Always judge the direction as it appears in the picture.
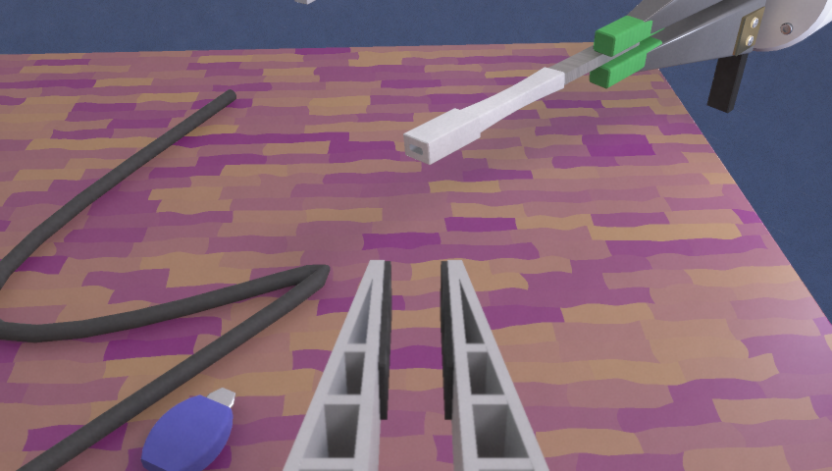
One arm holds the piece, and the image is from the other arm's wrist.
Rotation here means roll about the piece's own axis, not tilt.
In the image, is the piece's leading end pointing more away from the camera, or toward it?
toward
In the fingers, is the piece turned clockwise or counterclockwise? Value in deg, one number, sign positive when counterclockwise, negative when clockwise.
6
